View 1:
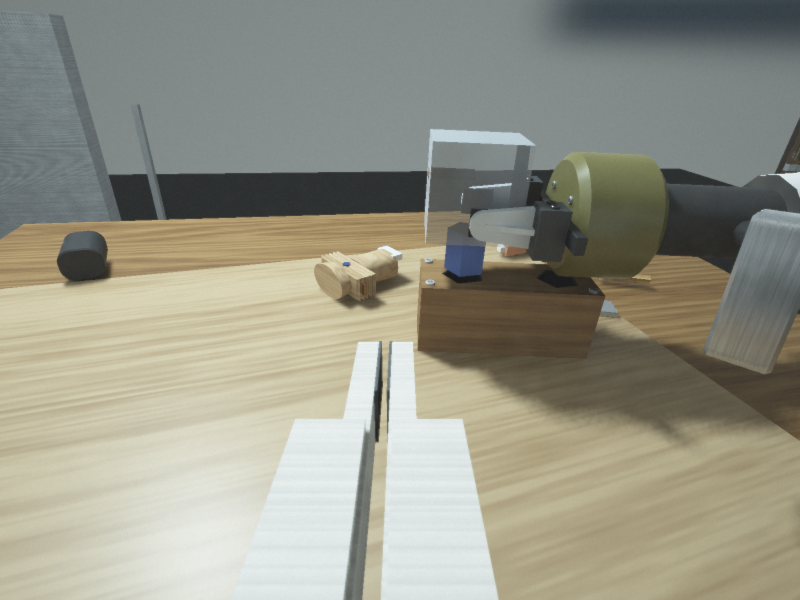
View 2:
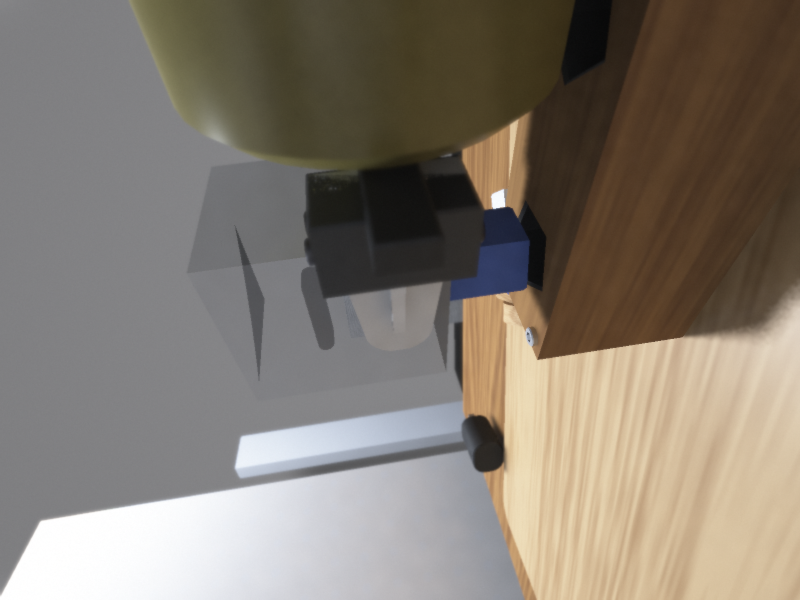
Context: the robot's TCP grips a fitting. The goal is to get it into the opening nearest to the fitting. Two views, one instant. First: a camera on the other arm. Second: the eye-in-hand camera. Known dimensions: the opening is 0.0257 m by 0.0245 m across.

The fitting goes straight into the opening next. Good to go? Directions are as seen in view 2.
Yes. It's lined up and straight, so guide it straight in.
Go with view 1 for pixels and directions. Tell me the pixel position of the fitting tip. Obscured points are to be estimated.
(463, 269)
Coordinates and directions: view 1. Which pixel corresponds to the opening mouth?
(463, 274)
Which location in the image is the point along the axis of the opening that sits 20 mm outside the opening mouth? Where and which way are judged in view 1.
(466, 247)
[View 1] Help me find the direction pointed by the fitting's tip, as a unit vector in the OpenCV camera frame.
[-0.04, 0.87, 0.49]
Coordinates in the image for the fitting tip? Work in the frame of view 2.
(515, 250)
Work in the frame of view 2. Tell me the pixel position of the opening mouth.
(528, 248)
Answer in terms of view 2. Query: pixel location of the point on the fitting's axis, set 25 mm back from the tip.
(435, 261)
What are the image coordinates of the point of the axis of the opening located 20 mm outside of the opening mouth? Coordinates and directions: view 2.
(464, 257)
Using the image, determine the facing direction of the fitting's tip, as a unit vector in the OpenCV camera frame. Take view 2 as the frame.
[0.99, -0.14, 0.07]
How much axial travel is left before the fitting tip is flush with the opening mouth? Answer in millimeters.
4.1 mm
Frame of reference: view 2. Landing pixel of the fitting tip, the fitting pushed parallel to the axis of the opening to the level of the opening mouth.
(528, 248)
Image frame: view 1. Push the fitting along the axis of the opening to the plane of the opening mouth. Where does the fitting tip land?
(463, 274)
